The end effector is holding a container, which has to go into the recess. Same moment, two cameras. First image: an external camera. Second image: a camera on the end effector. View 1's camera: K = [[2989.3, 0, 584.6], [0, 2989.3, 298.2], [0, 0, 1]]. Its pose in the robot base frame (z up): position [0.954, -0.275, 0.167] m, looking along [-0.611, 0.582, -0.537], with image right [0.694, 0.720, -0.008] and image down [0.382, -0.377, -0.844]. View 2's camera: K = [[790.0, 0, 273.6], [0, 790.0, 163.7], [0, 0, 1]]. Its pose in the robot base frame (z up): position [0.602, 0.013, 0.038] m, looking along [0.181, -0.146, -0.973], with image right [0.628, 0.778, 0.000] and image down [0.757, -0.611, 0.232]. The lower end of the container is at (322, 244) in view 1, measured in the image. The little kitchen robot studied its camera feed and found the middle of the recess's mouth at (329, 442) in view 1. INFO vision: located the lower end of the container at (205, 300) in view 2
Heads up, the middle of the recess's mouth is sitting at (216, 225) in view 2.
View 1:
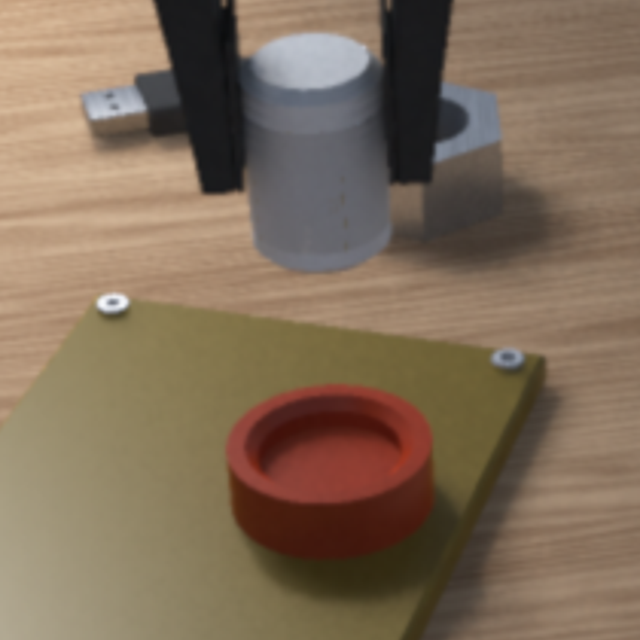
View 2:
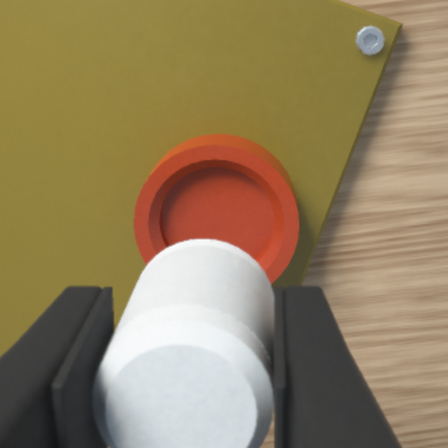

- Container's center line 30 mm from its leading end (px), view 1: (311, 77)
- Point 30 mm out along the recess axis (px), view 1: (319, 288)
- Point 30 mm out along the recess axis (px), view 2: (203, 280)
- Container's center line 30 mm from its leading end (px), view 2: (183, 400)
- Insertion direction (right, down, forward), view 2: [0.00, -0.23, 0.97]
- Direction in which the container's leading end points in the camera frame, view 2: [0.00, -0.24, 0.97]
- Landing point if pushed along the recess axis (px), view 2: (221, 226)
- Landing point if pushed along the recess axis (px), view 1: (335, 442)
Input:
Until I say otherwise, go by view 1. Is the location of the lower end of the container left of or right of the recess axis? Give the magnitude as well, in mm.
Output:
Right, 1.0 mm
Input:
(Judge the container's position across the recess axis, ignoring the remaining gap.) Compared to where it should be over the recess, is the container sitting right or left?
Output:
right
